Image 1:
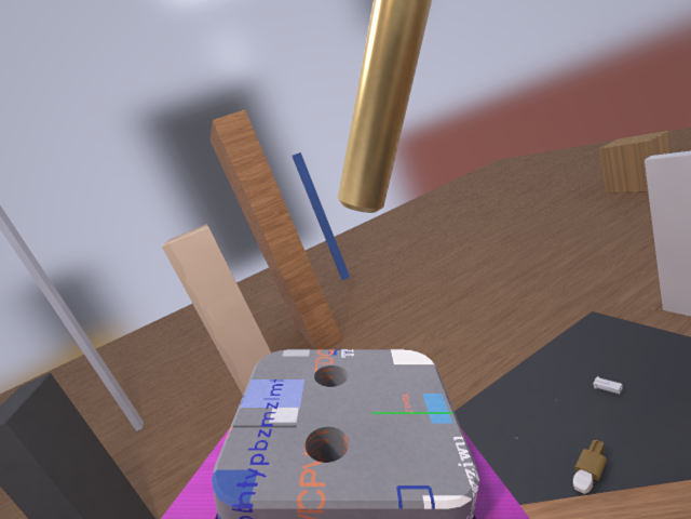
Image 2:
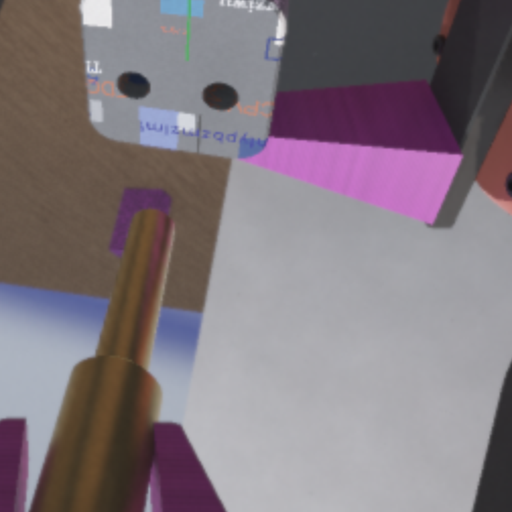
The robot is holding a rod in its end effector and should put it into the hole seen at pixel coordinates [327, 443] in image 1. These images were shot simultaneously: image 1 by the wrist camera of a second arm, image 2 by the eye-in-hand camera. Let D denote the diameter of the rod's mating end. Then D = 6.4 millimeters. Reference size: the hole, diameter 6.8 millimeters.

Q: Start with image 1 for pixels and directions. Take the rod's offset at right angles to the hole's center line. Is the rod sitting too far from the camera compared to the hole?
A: Yes
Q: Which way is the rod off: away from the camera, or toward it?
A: away
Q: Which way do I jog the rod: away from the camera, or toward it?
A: toward
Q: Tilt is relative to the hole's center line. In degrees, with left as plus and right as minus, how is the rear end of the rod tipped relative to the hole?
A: -10.7°
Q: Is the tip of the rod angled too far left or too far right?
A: Too far left
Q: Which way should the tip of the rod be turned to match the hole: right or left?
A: Right
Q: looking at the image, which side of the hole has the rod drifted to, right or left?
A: right
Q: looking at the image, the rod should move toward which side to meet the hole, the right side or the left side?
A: the left side
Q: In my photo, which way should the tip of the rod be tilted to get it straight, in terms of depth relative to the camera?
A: Toward the camera
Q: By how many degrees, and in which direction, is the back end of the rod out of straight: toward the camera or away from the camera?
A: 3.1°, toward the camera
